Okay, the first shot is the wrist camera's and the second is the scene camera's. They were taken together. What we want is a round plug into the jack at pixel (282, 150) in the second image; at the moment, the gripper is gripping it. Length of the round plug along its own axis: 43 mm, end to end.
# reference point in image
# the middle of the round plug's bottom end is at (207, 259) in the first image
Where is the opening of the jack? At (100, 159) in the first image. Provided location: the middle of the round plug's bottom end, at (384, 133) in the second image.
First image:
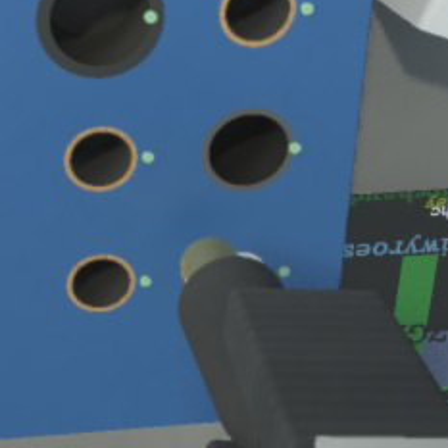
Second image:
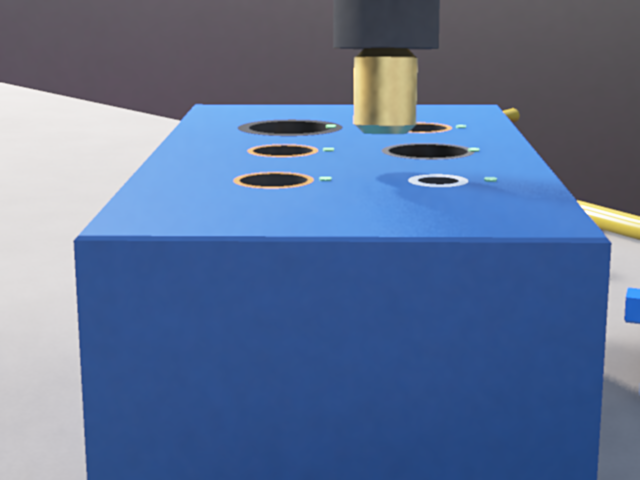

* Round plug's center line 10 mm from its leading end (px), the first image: (223, 290)
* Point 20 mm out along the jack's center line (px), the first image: (119, 226)
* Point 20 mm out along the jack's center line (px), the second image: (281, 40)
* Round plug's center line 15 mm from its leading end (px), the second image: (386, 42)
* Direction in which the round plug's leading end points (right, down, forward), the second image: [-0.01, 0.99, 0.13]
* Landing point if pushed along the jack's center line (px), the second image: (384, 170)
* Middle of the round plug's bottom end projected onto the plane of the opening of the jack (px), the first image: (198, 238)

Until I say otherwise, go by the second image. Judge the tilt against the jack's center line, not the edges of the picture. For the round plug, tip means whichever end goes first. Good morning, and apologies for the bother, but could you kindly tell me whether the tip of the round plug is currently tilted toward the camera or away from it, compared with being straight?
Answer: Toward

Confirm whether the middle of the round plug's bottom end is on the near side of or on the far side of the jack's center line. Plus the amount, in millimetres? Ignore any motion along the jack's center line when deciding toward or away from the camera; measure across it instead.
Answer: Near side, 18 mm

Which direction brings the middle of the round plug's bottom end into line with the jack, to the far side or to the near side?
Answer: Far side

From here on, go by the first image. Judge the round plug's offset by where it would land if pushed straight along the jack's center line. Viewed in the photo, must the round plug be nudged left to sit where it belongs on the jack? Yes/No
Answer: Yes

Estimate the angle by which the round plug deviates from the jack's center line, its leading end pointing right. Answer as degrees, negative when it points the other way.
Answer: -2
